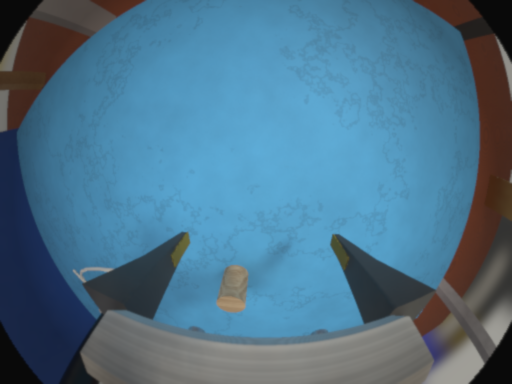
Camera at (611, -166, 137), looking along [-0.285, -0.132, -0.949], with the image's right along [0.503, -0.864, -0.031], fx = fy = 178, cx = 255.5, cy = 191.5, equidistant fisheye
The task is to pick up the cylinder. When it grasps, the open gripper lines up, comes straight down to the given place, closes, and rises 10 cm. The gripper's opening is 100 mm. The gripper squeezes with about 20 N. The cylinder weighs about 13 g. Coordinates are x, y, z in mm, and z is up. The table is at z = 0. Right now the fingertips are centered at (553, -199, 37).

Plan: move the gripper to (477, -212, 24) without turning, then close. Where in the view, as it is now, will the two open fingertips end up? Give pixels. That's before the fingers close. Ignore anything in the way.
(182, 286) and (283, 293)

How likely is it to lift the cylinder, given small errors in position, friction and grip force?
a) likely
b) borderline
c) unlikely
a

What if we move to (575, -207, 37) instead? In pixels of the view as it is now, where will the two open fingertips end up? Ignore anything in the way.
(210, 218) and (357, 218)

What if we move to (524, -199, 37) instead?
(178, 261) and (306, 267)

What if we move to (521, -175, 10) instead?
(166, 233) and (275, 238)

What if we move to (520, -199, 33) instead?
(179, 261) and (302, 267)
